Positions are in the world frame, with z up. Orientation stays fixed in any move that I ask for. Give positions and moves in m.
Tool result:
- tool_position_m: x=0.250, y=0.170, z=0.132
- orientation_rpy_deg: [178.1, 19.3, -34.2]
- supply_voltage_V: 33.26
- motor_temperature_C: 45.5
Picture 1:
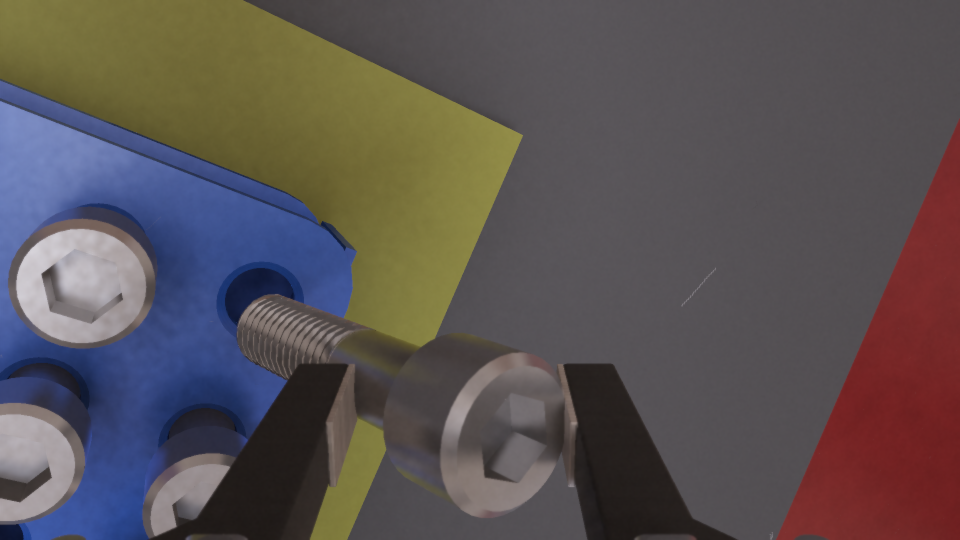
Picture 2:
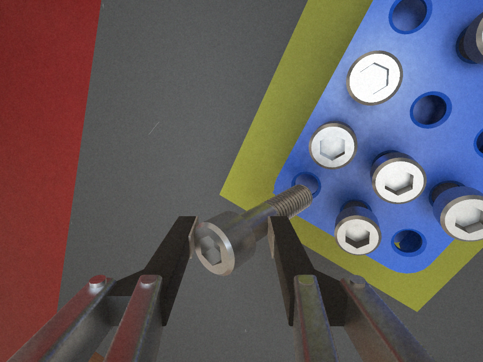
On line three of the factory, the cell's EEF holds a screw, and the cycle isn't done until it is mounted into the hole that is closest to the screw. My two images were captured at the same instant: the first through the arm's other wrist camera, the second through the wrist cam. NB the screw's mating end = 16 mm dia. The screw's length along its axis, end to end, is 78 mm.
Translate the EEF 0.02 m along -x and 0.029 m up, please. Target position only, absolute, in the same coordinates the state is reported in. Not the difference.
x=0.230, y=0.170, z=0.161
